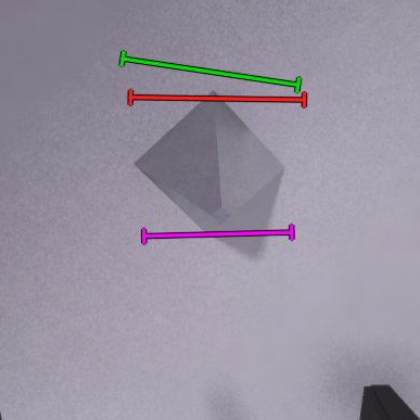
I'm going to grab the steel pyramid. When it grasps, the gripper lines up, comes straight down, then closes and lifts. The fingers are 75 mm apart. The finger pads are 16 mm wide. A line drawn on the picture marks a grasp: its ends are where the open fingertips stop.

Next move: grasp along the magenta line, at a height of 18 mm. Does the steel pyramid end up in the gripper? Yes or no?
No
